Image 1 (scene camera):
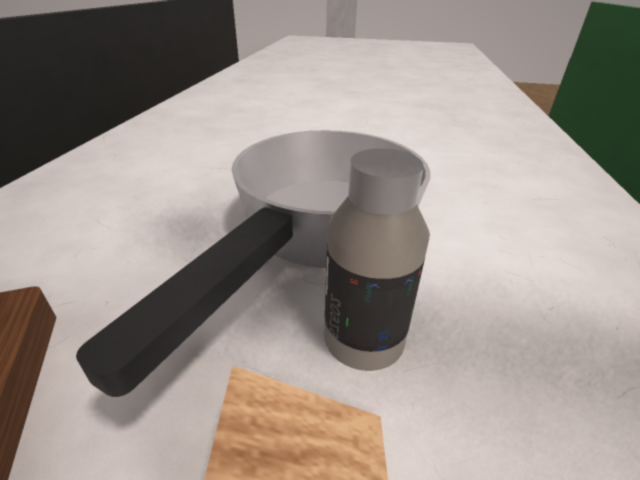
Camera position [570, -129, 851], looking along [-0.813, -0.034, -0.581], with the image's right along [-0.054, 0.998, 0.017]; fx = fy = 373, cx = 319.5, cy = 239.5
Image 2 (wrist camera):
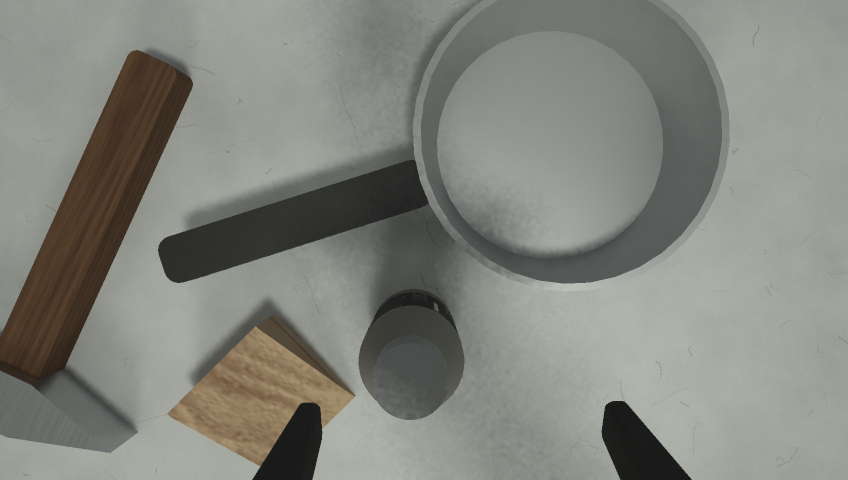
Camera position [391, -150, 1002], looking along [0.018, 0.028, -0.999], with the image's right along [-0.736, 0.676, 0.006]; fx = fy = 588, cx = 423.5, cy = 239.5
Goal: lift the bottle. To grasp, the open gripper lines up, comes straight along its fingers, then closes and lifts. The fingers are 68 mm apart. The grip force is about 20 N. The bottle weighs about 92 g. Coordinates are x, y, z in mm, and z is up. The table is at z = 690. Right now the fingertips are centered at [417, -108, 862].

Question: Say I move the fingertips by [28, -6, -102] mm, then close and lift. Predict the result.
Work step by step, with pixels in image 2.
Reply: Open fingertips: [302, 373] and [466, 372]
Their height above the table: 71 mm
Way in: clear.
The fingers overlap it by 32 mm from their tips.
Width at the pads: 41 mm
Once gripped, the pads press on it about 35° from head-on.
Weight: about 92 g
Center of mass: [412, 347]
The pads can hold that.
Answer: It's held firmly, and lifts cleanly.
